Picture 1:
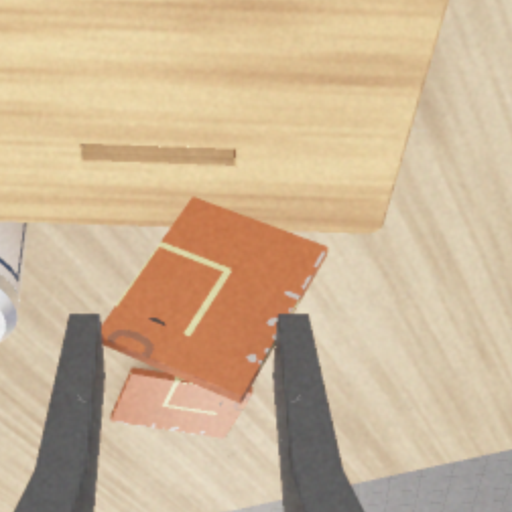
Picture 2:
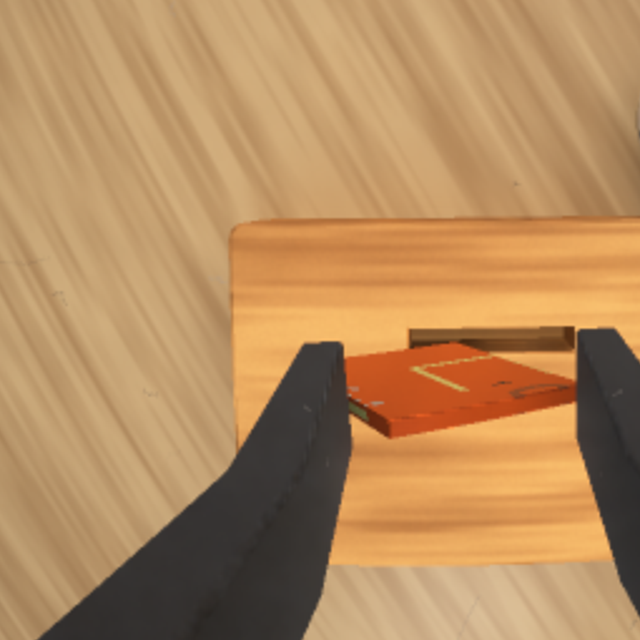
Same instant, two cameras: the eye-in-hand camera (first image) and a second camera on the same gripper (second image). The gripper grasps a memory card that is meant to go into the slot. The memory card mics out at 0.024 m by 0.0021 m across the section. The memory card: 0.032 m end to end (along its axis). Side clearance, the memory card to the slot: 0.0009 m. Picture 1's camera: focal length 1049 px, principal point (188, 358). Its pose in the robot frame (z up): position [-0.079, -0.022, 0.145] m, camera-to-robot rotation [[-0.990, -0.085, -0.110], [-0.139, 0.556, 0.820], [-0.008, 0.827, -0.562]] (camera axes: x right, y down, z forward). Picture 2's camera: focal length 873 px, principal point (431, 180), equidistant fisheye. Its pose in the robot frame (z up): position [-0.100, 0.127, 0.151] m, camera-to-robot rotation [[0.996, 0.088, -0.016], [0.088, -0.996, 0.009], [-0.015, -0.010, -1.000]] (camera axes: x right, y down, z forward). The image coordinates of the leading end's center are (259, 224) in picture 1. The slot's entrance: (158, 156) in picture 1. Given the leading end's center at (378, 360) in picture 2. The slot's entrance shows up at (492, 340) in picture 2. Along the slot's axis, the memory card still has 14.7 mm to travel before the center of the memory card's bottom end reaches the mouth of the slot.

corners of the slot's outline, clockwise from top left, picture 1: (81, 144), (236, 150), (234, 167), (82, 161)
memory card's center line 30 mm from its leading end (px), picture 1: (173, 359)
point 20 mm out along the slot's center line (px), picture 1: (155, 246)
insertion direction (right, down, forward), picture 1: [0.01, -0.83, 0.56]
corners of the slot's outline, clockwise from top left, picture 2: (408, 328), (574, 326), (574, 351), (409, 353)
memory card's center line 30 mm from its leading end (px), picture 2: (483, 406)
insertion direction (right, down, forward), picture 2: [0.01, 0.01, 1.00]
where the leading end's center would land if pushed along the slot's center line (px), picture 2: (385, 341)
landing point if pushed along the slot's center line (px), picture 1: (256, 159)
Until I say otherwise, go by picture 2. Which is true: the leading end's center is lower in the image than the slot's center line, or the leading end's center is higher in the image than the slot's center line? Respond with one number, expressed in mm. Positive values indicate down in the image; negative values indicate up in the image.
+0.2
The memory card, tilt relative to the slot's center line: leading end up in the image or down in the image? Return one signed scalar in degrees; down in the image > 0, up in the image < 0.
0
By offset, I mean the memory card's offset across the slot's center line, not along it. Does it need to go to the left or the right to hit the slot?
right
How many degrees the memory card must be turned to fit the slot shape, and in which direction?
2° clockwise
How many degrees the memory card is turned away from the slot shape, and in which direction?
2° counterclockwise
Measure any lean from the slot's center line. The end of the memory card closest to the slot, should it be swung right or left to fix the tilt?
It should be swung right.
